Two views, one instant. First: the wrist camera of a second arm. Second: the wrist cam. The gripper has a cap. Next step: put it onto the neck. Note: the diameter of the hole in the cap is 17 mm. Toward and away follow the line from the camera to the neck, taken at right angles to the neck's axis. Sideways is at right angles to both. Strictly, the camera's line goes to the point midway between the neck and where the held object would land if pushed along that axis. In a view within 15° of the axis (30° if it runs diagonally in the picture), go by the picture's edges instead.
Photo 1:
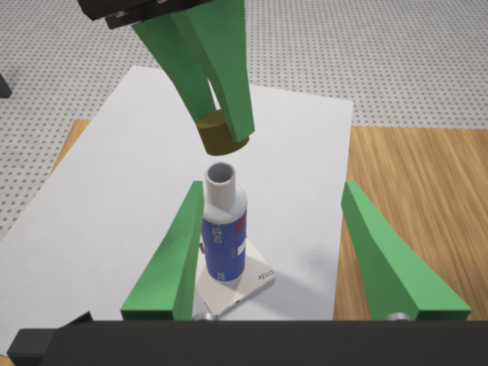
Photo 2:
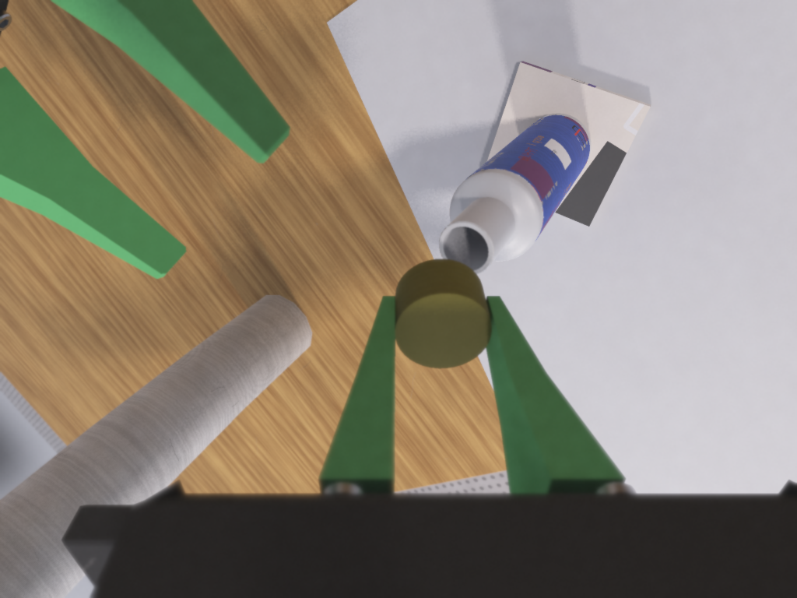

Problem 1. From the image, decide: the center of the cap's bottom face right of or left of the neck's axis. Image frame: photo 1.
Right

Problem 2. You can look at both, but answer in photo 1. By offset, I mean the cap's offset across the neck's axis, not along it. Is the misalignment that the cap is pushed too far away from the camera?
Yes

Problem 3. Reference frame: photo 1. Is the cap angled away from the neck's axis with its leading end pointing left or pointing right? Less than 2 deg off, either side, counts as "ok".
Right

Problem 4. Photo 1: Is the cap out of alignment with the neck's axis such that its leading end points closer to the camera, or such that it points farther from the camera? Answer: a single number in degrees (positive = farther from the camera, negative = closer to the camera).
-23

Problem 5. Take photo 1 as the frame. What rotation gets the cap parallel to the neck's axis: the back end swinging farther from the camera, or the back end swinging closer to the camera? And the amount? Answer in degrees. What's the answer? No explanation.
Closer, 23 deg
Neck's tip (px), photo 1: (220, 172)
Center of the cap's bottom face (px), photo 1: (227, 144)
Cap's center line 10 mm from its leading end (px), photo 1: (221, 125)
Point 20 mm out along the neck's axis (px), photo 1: (218, 145)
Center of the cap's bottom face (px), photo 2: (439, 295)
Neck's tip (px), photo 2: (465, 249)
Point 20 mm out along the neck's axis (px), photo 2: (435, 282)
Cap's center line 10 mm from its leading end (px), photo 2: (441, 320)
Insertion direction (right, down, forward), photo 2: [0.46, -0.47, 0.75]
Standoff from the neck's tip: 16.2 mm
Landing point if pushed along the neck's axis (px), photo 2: (462, 268)
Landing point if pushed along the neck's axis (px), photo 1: (228, 166)
